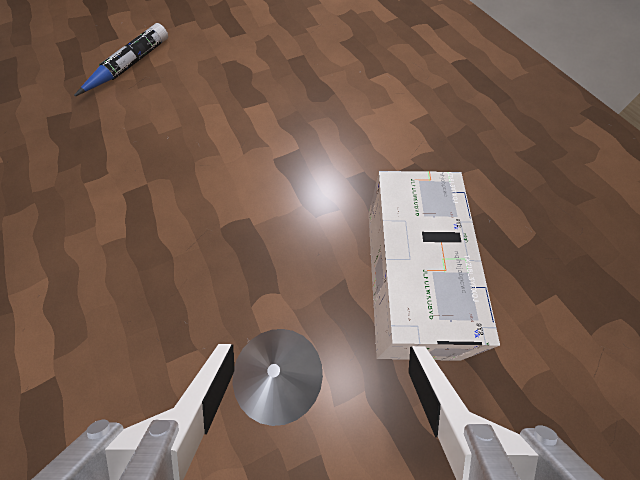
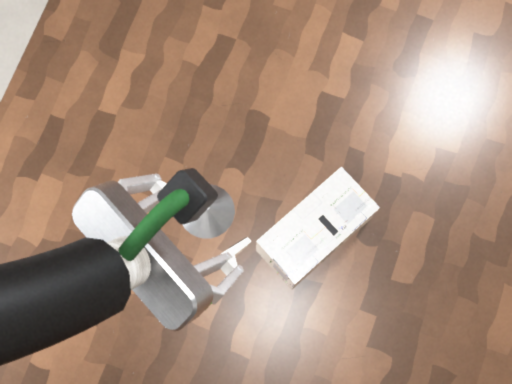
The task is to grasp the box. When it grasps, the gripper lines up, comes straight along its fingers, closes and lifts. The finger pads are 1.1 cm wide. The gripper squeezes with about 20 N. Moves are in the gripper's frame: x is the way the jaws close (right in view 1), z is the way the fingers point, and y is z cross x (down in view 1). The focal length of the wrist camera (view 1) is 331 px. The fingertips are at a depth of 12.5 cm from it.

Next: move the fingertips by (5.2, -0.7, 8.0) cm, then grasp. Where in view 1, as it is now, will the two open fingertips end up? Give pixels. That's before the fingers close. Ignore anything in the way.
(353, 274) and (462, 275)

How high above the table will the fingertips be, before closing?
4.1 cm

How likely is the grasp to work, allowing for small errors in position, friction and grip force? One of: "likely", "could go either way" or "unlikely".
unlikely

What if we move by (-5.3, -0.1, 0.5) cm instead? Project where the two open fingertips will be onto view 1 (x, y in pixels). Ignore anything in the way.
(103, 346) and (270, 348)

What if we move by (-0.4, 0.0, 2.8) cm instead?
(242, 323) and (386, 325)
